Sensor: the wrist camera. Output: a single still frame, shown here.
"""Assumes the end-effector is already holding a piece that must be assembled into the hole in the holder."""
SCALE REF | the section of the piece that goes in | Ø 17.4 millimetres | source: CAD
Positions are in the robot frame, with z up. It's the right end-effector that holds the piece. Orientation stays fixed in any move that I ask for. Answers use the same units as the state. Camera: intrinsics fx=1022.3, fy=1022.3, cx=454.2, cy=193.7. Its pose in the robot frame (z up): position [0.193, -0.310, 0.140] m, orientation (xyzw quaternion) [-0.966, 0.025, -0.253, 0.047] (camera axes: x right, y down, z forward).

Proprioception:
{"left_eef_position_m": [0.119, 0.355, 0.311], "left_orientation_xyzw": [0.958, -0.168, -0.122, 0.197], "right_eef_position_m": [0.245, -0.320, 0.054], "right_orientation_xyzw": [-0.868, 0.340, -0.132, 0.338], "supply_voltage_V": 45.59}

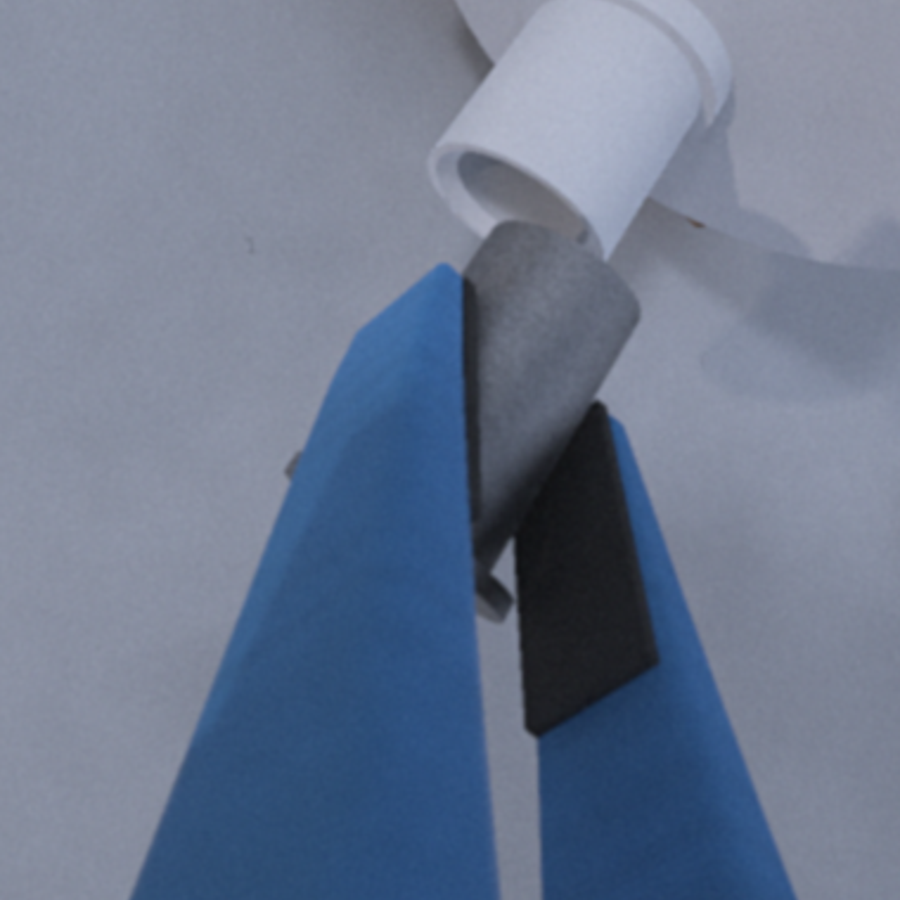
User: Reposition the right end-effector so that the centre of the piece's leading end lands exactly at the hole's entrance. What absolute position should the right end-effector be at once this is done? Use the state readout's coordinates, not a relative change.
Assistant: [0.249, -0.312, 0.040]
